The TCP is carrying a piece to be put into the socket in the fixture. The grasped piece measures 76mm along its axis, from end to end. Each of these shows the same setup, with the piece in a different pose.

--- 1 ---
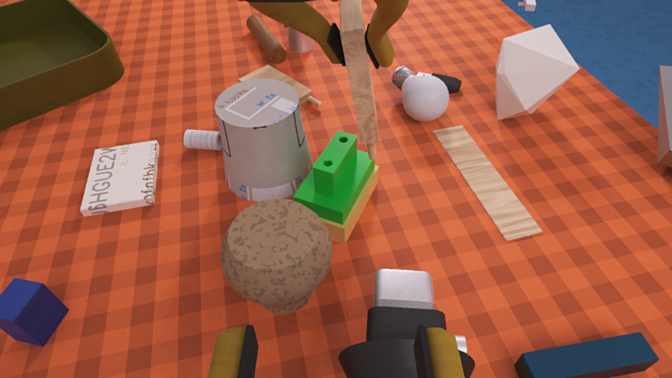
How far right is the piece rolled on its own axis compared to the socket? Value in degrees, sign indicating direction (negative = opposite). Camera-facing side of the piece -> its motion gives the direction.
24
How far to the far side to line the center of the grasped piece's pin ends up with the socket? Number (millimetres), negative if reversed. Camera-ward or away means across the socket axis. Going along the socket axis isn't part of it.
8.0
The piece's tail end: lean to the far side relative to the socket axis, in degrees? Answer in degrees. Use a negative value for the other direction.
-4

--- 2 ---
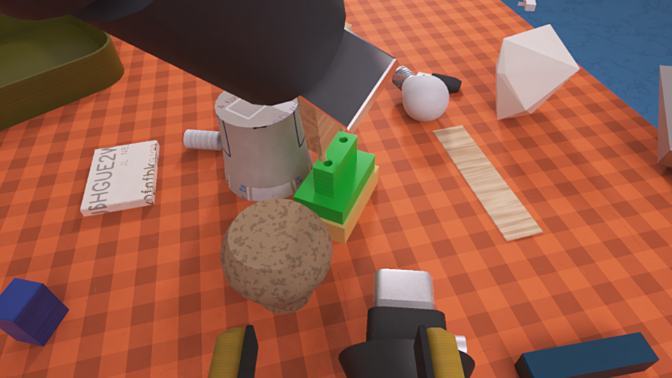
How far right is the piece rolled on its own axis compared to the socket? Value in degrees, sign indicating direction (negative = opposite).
-6
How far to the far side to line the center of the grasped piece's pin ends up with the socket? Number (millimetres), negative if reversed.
1.2
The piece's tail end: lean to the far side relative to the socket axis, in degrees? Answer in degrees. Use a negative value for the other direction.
-19

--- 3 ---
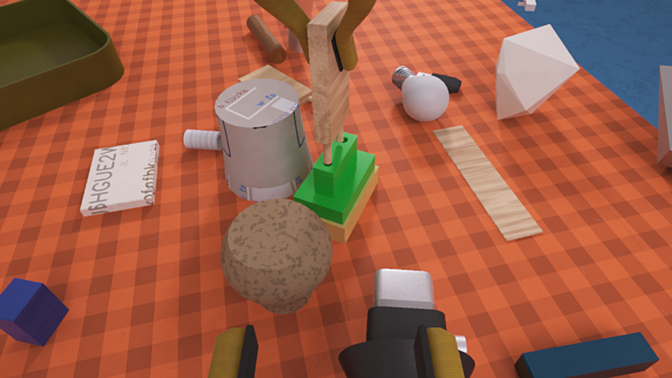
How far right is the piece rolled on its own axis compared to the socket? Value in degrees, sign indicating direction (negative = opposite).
7
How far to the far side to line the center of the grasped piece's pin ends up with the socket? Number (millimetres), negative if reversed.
3.9
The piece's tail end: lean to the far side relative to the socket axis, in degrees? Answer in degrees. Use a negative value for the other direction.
7

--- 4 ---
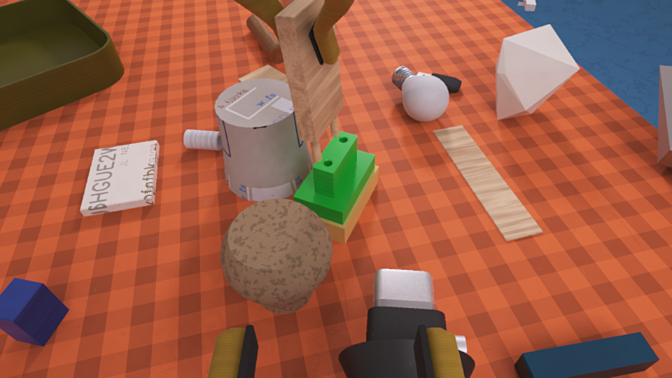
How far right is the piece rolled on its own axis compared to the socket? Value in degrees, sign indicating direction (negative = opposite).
0
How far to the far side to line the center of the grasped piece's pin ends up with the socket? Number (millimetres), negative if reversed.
12.9
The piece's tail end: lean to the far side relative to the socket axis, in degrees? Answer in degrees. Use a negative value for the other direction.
3

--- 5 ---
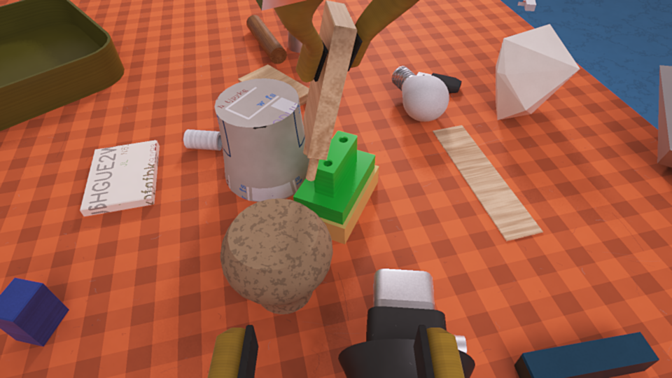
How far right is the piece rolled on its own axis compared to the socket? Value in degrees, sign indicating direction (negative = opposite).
31
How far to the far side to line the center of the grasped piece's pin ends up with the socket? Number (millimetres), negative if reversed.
25.9
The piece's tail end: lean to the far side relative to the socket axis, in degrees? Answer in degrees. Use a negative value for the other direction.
8

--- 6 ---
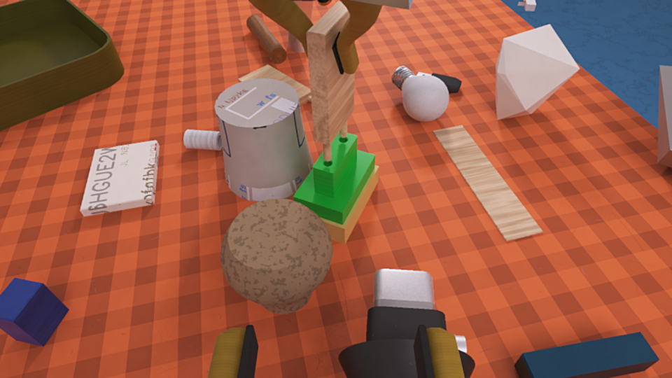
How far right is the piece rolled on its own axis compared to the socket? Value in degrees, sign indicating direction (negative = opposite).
0
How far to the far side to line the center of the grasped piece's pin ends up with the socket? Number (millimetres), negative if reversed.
0.0
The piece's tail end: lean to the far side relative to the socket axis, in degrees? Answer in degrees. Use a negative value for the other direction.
0
